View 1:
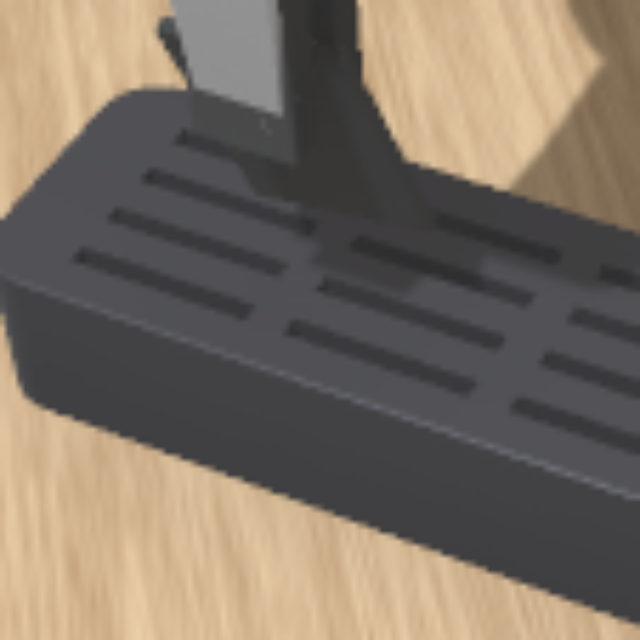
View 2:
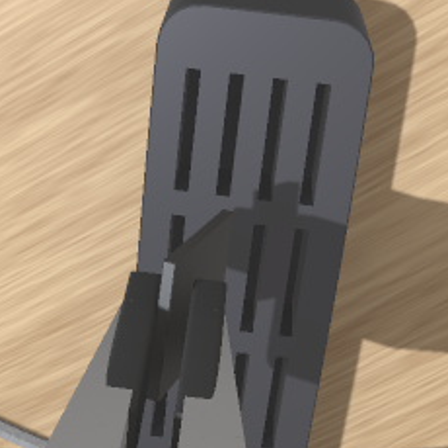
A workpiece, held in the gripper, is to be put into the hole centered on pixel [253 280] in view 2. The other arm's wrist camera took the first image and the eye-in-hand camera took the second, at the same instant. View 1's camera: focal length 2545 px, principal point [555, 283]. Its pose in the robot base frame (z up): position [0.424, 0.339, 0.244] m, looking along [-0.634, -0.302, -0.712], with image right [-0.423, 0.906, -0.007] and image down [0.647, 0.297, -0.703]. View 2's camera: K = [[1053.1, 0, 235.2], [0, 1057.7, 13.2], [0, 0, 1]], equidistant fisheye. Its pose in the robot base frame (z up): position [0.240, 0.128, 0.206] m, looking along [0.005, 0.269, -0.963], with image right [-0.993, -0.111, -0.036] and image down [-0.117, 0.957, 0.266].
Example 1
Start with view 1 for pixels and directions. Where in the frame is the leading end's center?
[345, 206]
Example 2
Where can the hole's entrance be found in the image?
[440, 271]
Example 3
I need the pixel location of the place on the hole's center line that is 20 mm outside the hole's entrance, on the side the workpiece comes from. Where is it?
[434, 151]
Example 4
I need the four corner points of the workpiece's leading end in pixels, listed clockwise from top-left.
[264, 182], [436, 218], [429, 232], [256, 195]
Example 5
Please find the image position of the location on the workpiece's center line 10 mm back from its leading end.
[316, 157]
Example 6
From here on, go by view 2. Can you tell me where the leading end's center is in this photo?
[220, 272]
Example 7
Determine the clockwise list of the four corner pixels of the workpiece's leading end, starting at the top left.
[223, 208], [234, 211], [216, 333], [206, 330]
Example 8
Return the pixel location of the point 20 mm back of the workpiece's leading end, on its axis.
[185, 308]
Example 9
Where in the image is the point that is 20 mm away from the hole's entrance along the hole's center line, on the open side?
[251, 334]
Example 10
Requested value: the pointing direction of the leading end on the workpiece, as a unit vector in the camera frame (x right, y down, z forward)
[0.28, -0.07, 0.96]
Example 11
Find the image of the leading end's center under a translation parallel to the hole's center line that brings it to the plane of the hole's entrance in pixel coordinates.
[223, 238]
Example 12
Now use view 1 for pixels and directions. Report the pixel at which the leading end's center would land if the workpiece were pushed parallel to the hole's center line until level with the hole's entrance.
[352, 286]
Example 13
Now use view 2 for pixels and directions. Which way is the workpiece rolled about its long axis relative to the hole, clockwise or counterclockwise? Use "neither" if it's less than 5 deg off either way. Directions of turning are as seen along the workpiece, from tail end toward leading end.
neither
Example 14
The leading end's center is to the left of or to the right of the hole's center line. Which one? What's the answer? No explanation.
left
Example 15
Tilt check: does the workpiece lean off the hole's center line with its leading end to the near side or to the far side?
far side
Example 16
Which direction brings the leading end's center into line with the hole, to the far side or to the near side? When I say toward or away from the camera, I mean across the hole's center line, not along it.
far side
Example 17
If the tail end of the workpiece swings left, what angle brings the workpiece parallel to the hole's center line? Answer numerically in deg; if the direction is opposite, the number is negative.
-15
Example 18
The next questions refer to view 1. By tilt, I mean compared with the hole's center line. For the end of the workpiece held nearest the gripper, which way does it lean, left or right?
left
